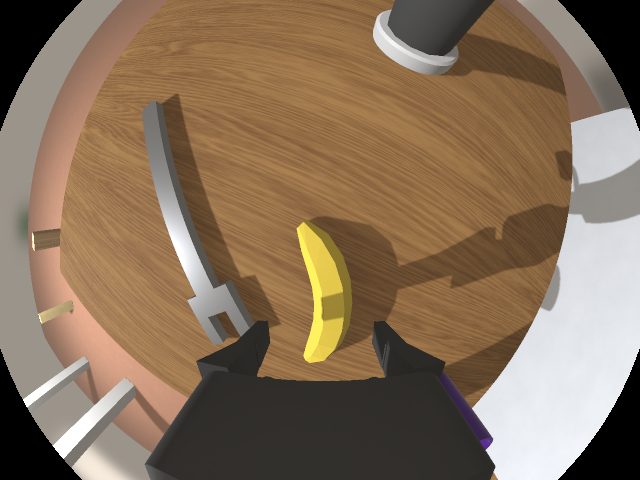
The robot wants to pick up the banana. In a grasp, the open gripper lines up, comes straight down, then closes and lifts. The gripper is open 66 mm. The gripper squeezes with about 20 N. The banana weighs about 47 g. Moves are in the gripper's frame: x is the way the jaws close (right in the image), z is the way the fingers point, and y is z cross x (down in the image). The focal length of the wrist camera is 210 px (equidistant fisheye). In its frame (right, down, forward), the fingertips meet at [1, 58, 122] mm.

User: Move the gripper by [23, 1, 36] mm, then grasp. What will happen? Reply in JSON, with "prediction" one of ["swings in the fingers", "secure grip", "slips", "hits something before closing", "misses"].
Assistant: {"prediction": "secure grip"}

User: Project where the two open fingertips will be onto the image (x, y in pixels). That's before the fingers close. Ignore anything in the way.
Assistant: [308, 310] and [390, 308]

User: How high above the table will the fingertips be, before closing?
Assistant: 7 mm
